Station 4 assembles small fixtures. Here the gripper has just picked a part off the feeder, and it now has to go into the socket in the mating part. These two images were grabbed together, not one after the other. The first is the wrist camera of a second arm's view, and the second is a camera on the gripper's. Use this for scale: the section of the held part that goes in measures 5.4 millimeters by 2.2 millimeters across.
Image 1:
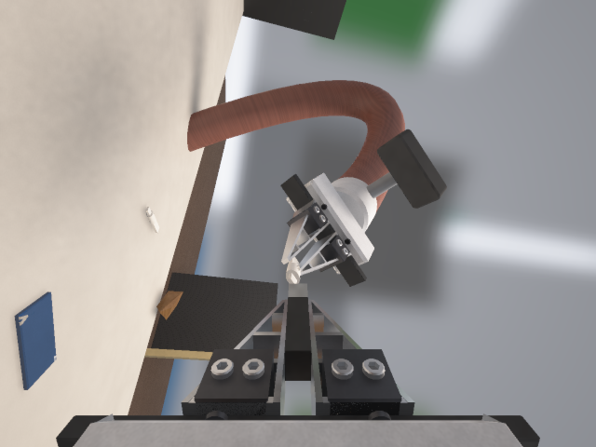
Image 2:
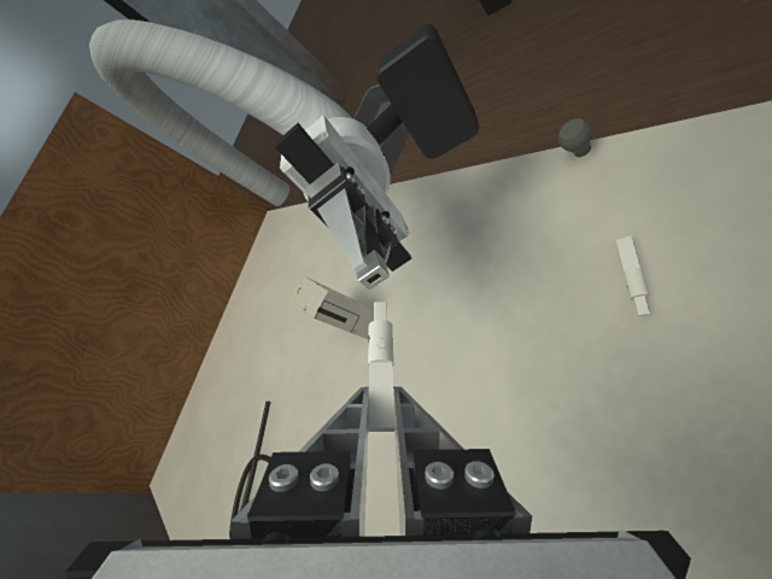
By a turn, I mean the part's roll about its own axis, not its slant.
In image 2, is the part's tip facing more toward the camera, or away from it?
Away
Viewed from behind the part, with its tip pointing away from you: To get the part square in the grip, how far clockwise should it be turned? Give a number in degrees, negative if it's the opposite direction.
0
